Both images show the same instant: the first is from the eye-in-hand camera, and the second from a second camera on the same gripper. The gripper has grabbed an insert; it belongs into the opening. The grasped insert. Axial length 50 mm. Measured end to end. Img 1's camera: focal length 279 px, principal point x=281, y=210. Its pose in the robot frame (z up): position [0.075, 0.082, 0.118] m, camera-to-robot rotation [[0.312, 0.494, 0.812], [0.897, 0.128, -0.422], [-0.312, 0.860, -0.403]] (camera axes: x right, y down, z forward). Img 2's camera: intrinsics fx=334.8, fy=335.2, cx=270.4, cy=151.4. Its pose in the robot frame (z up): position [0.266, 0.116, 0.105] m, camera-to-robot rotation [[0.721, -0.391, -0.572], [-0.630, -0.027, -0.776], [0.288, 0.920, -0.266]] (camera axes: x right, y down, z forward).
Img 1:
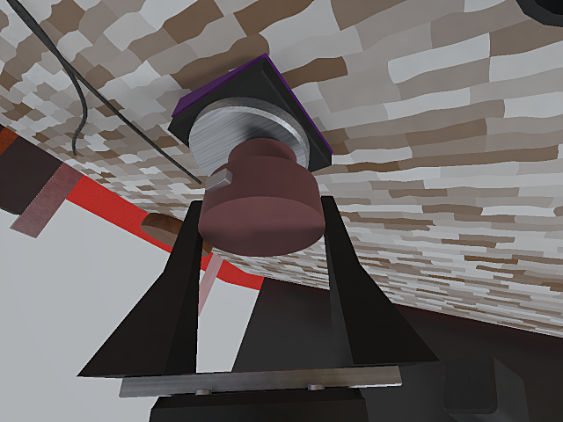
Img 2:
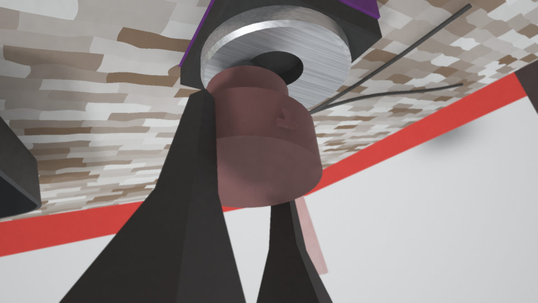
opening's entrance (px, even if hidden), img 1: x=259, y=163
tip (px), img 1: x=262, y=152
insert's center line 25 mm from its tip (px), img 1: x=262, y=188
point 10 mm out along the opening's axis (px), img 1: x=257, y=175
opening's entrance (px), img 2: x=274, y=71
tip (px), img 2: x=247, y=82
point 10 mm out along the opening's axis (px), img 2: x=276, y=89
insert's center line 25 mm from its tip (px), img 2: x=247, y=125
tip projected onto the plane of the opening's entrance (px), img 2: x=247, y=76
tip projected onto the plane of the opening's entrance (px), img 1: x=263, y=148
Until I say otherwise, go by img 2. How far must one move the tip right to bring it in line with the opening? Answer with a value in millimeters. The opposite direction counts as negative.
12.8
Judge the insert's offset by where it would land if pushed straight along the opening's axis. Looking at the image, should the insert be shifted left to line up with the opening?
No
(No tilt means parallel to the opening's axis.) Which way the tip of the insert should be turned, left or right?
It should be turned to the left.
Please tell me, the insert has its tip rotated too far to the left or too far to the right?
Too far to the right.
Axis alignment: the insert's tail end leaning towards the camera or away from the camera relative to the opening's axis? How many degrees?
9° towards
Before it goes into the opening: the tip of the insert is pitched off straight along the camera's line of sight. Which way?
Away from the lens
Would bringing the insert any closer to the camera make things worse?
No
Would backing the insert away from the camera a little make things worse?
Yes
